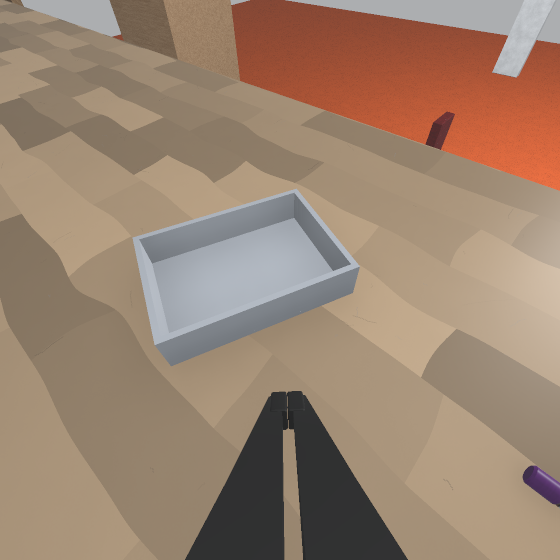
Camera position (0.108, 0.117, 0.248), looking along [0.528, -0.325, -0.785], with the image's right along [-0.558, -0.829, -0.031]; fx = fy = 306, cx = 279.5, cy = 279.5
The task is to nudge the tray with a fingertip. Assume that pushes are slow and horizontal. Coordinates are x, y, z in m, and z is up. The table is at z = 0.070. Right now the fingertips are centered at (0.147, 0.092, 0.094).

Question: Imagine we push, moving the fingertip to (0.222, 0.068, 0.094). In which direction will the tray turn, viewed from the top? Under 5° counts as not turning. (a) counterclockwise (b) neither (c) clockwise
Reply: b

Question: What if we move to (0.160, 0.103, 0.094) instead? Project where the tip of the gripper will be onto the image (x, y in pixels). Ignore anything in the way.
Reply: (253, 392)

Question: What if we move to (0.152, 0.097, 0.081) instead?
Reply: (273, 405)
